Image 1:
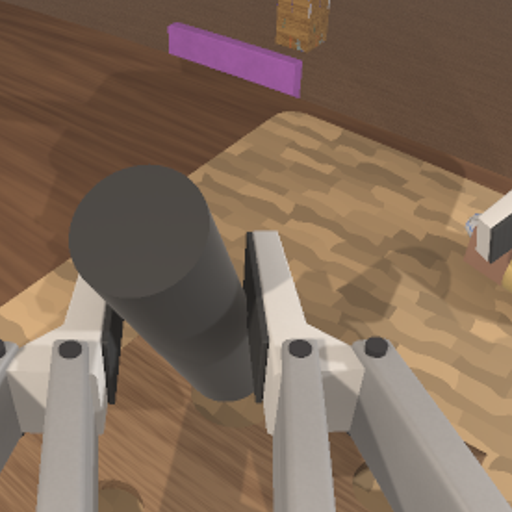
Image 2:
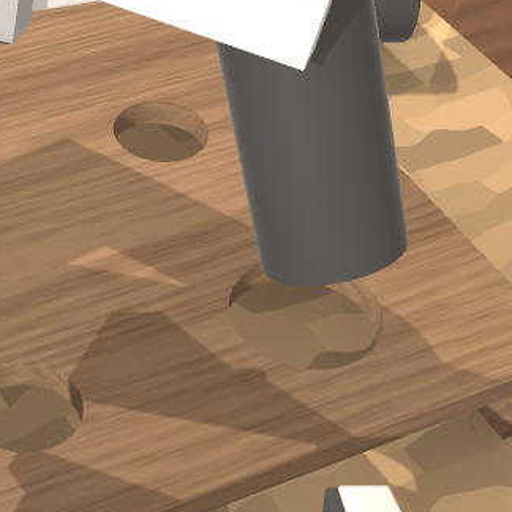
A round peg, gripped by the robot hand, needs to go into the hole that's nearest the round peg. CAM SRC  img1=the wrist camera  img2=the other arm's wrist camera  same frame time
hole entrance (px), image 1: (235, 390)
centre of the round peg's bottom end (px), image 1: (227, 360)
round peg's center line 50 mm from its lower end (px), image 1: (194, 313)
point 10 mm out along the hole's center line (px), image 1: (236, 372)
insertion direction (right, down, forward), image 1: [0.01, 0.81, 0.59]
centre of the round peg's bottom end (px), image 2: (333, 252)
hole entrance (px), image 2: (305, 311)
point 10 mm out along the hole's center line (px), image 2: (315, 274)
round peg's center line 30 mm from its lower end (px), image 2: (306, 96)
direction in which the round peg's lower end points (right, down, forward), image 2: [0.25, 0.85, 0.46]
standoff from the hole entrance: 14 mm
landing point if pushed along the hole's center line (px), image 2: (319, 304)
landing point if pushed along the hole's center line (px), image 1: (225, 386)
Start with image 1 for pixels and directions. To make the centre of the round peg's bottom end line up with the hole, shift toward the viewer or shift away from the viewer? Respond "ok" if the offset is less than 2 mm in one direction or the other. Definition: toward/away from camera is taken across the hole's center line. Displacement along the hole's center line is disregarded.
ok
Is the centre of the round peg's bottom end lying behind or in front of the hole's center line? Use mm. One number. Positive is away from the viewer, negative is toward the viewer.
2
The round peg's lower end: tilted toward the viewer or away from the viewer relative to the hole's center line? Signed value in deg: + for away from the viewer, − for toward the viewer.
25
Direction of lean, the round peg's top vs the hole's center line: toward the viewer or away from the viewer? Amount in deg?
toward, 25°
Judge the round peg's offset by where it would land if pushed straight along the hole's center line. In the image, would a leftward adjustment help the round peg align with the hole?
No
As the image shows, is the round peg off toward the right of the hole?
No
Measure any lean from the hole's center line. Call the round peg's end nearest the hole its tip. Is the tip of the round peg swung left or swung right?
It's swung right.
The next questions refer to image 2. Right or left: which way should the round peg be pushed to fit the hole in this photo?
It should be pushed to the left.
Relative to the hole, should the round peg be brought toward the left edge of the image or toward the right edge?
It should be brought toward the left edge.
